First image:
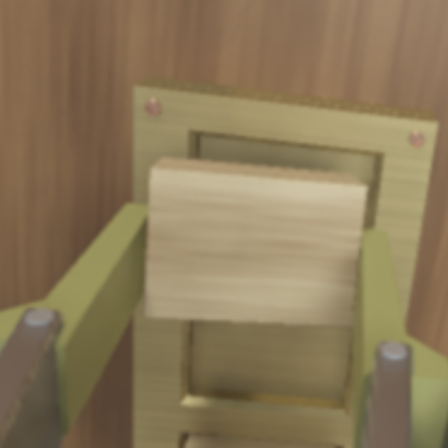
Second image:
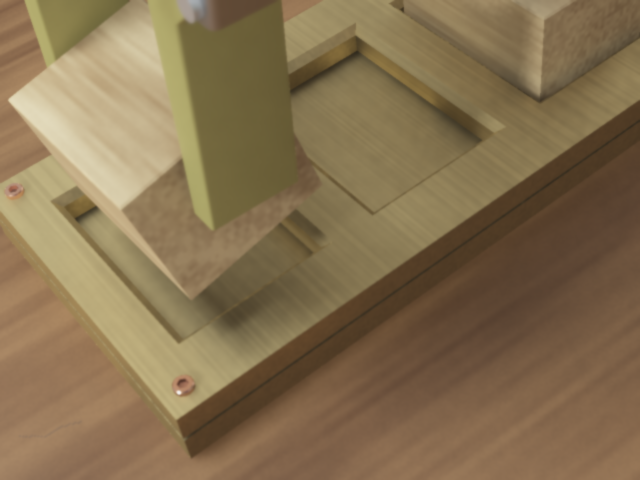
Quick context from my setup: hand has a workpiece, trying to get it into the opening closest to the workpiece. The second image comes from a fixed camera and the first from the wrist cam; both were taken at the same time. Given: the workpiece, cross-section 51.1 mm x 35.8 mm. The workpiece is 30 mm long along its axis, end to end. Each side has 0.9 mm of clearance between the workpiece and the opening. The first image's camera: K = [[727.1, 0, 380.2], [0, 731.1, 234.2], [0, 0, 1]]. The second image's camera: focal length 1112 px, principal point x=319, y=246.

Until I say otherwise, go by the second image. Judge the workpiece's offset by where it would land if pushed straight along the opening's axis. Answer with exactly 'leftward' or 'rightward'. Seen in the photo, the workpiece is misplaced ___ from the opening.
rightward
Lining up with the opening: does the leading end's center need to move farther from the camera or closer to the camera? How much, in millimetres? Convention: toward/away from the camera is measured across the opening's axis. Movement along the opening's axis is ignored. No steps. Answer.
5.5 mm farther
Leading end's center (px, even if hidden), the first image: x=254, y=229
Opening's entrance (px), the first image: x=282, y=208
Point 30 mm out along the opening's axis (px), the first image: x=272, y=248
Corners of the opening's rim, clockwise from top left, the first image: x=195, y=137, x=377, y=158, x=362, y=273, x=191, y=255
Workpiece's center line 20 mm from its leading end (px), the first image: x=255, y=243
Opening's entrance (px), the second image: x=186, y=220
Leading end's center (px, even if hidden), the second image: x=194, y=187
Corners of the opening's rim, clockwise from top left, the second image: x=61, y=201, x=191, y=125, x=320, y=241, x=181, y=333
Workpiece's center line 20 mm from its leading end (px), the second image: x=152, y=126
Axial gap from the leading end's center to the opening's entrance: 14.8 mm
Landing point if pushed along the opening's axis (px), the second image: x=207, y=232
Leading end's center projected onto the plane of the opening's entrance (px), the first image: x=260, y=210
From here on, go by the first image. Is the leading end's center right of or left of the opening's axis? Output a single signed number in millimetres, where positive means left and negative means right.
6.1
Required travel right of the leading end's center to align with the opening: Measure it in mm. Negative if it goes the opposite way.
6.1
